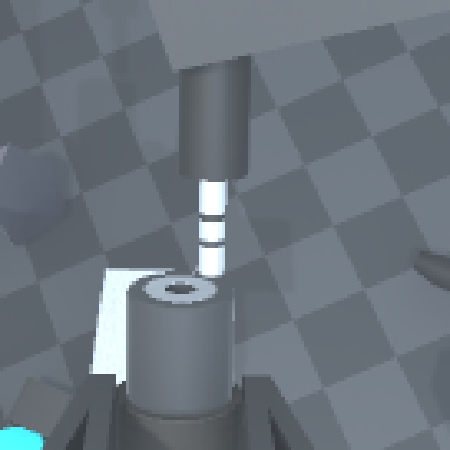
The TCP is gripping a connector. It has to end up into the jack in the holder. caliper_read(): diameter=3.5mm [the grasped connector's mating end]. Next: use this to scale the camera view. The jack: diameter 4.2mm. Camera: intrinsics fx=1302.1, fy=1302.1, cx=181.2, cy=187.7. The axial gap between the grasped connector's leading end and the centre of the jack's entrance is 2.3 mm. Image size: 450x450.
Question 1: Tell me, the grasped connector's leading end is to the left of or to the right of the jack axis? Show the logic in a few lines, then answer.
Tip at (210, 274), jack at (180, 289)
Gap along the axis ≈ 2.3 mm
Pushed straight in, it lands at (210, 290)
Its miss has a component of 29.9 px right
Scale that way ≈ 7.53 px/mm
Offset = 29.9 / 7.53 = 4.0 mm
Final answer: Right
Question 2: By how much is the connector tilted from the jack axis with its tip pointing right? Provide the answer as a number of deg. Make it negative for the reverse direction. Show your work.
Tip at (210, 274)
20 mm back along its center line: (214, 126)
If it were straight, that would be at (213, 127)
The difference has a component of 0.5 px right
At about 7.83 px/mm, that's 0.5 / 7.83 = 0.1 mm
Its tail end leans asin(0.1 / 20) = 0° that way
Final answer: 0
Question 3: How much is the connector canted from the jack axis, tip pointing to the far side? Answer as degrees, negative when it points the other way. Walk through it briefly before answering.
If it were straight, the connector would be seen about 70° from end-on
It's seen about 71° from end-on
Its tail end leans 71 - 70 = 1° to the far side, so its tip points to the near side
Final answer: -1
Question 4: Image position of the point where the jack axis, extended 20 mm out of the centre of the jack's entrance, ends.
(182, 143)
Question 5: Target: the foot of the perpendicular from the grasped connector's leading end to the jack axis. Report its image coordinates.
(180, 272)
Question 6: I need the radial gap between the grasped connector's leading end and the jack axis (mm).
4.0
